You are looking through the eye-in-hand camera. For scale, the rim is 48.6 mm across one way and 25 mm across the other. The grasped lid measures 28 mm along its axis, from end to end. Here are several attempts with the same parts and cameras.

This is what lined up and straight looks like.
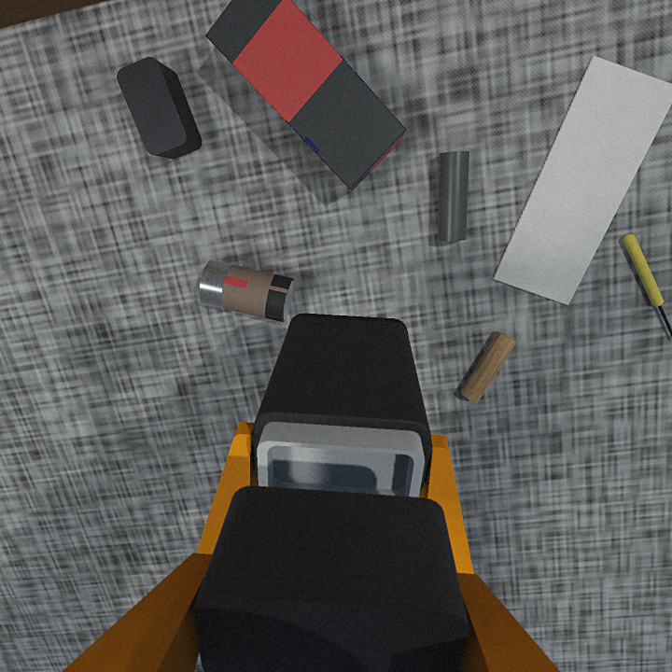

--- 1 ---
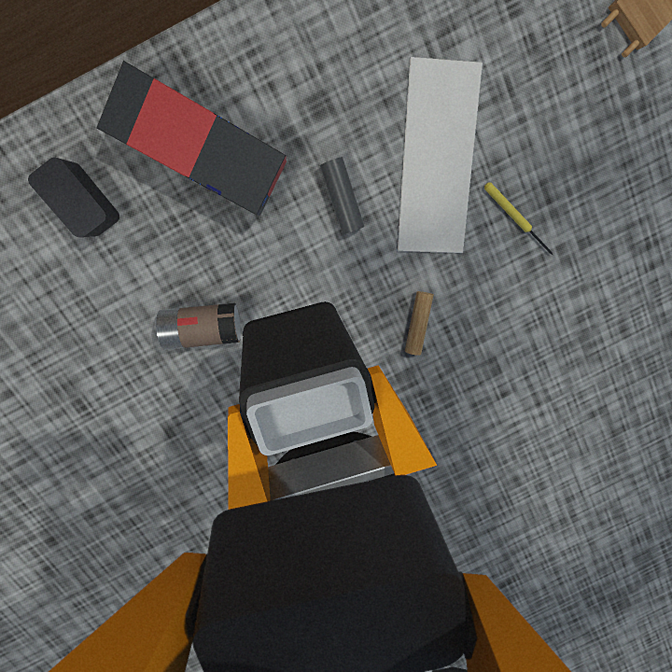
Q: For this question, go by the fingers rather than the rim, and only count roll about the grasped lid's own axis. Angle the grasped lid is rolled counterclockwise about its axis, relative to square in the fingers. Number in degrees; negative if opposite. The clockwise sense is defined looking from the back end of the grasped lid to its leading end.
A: 11
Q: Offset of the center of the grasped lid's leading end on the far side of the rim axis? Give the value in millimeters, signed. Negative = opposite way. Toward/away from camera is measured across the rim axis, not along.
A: -8.6

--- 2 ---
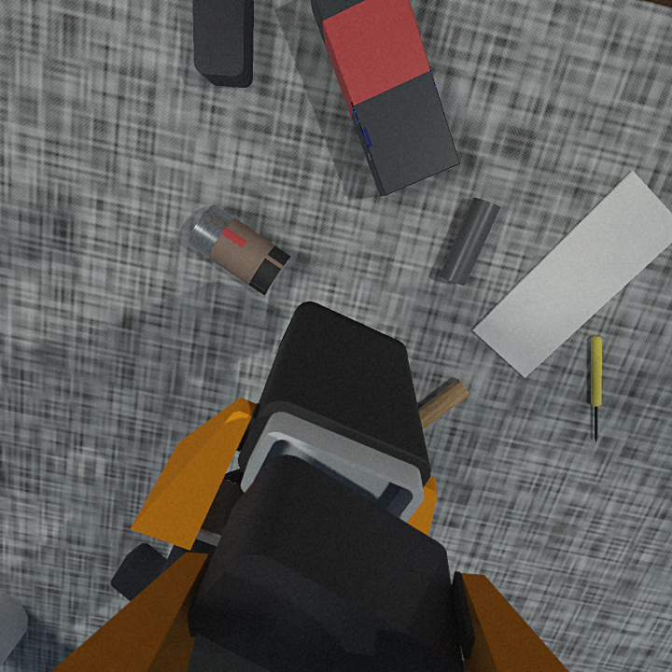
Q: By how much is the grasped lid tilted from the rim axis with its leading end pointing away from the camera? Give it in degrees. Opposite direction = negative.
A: 1
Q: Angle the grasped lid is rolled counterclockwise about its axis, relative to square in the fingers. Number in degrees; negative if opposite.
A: -32
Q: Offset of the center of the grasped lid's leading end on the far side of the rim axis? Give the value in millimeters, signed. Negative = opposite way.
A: 1.4

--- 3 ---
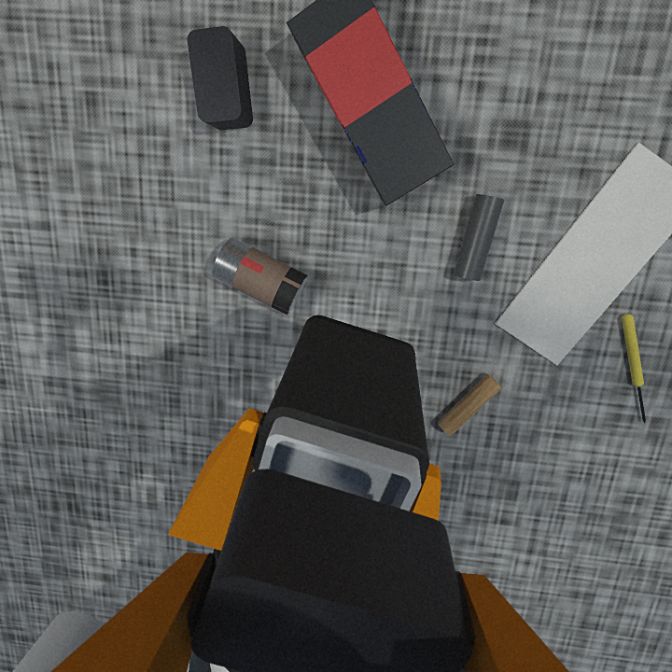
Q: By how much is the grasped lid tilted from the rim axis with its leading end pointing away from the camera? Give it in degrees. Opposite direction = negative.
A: -1
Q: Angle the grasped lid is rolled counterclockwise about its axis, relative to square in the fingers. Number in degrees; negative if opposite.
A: -17
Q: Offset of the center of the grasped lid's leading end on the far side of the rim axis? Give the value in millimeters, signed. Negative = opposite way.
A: -5.2

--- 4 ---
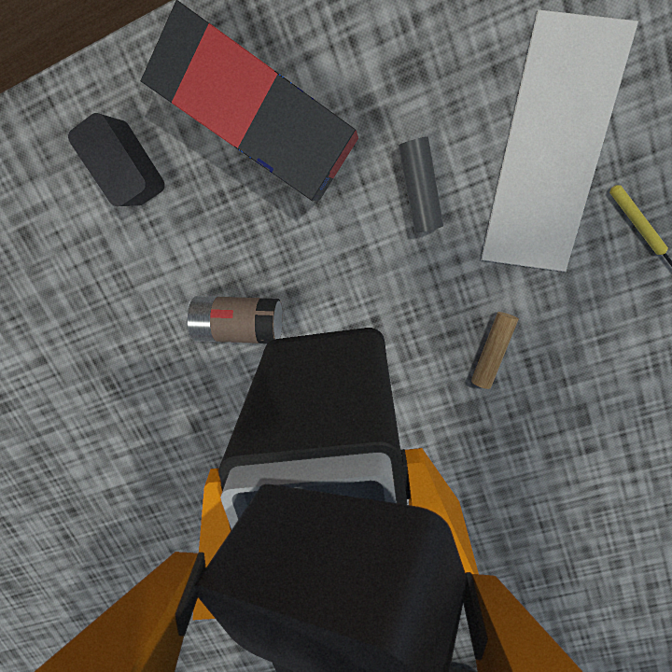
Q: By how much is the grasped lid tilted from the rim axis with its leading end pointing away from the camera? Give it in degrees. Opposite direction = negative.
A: -12
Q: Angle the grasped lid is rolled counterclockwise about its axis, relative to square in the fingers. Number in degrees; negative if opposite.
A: 23
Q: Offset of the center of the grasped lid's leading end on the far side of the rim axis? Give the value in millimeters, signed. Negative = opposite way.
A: -7.6

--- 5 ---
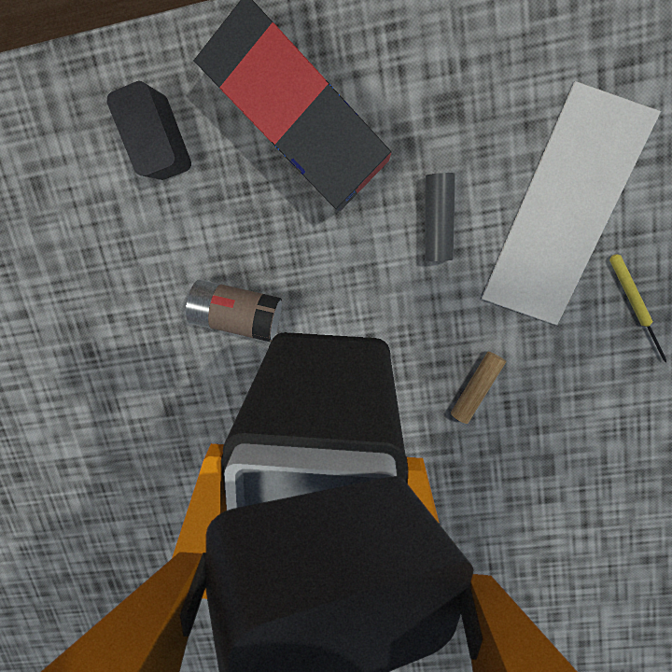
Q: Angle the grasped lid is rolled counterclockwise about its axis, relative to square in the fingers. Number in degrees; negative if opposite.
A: -4
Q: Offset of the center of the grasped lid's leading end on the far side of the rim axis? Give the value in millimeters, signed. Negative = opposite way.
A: -2.5

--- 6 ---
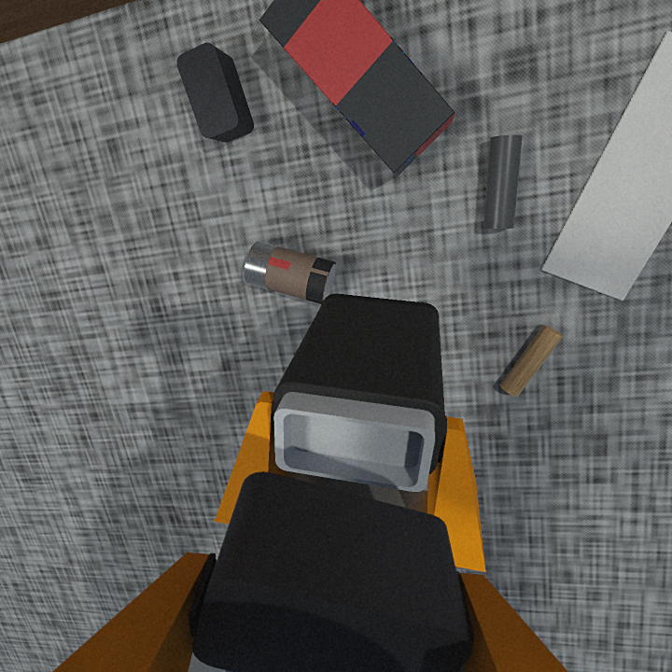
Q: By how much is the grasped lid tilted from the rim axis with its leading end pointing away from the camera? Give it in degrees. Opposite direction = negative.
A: 2
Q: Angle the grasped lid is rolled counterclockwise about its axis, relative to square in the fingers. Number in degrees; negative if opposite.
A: -14
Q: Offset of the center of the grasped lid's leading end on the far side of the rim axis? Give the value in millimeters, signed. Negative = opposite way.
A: 4.0

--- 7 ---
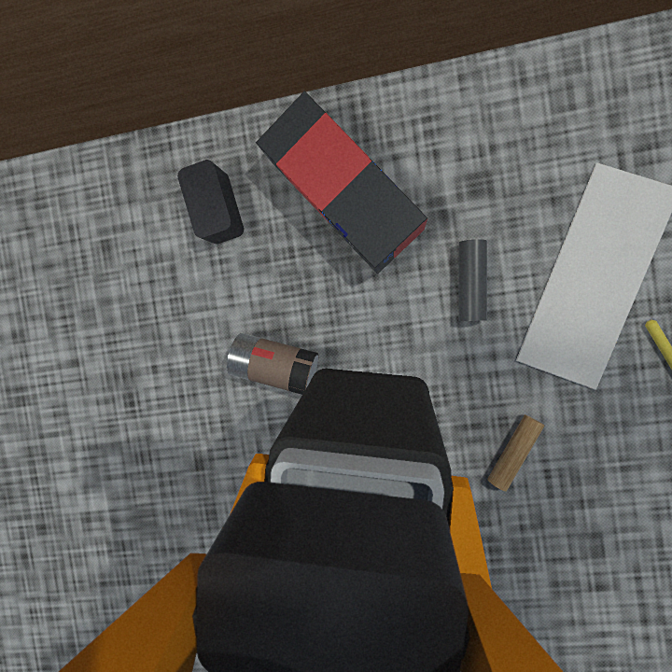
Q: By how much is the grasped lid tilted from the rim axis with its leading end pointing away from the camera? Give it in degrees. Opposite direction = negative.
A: 1
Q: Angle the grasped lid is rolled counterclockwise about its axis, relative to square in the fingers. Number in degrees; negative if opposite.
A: -1
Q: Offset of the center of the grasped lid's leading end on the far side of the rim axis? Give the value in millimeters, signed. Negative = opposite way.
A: 2.1
